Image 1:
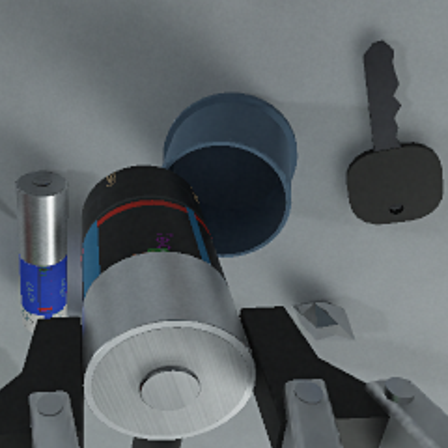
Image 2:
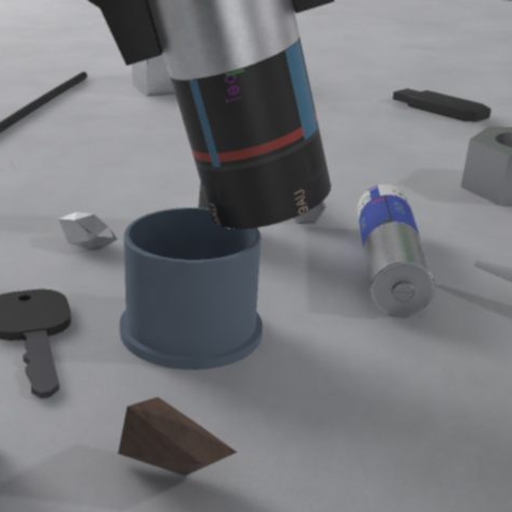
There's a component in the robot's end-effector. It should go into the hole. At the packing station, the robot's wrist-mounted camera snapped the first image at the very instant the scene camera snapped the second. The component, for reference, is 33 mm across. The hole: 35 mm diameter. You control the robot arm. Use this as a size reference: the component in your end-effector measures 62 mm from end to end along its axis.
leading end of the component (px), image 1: (140, 217)
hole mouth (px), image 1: (220, 203)
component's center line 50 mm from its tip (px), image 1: (162, 344)
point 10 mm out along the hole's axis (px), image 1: (216, 221)
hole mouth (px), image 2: (192, 232)
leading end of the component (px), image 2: (270, 201)
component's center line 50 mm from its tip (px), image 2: (223, 13)
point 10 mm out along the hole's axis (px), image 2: (192, 198)
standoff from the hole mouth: 8.6 mm
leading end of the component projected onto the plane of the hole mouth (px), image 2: (268, 230)
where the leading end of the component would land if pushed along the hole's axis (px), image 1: (146, 202)

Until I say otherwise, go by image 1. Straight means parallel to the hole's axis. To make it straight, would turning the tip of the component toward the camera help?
Yes

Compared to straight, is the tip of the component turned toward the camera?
No

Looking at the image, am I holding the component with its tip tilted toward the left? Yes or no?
Yes

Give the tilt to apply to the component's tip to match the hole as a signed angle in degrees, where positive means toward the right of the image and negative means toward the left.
+16°

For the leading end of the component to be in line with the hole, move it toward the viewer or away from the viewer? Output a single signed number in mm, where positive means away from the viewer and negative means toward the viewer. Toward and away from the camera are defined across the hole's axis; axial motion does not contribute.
-6.2

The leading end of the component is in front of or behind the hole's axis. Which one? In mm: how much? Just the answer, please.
behind, 6.2 mm

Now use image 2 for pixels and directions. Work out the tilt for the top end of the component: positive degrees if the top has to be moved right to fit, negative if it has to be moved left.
+17°

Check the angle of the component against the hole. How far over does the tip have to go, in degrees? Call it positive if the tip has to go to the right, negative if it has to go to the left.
-17°
